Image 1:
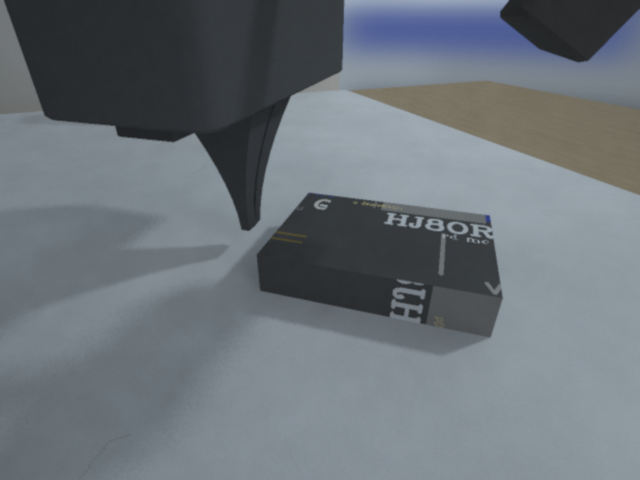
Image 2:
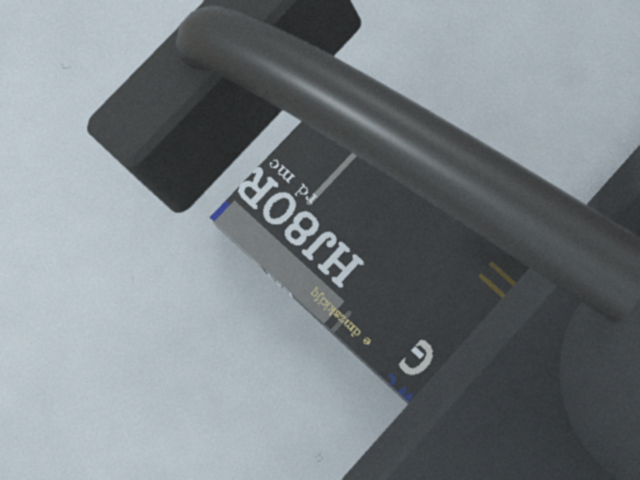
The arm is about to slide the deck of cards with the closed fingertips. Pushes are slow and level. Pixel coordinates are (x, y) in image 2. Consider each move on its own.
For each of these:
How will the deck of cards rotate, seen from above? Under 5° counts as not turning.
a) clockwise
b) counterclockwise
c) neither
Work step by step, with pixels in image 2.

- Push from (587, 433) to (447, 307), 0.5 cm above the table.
Center of mass: (378, 243)
The line of the push goes through the center of mass.
That leaves almost no lever to turn it.
Answer: c

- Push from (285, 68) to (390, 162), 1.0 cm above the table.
Center of mass: (378, 243)
Looking along the push, its line passes 2.4 cm left of the center of mass.
Pushing on the left turns it clockwise.
Answer: a

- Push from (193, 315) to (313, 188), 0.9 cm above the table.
Center of mass: (378, 243)
Looking along the push, its line passes 3.0 cm left of the center of mass.
Pushing on the left turns it clockwise.
Answer: a
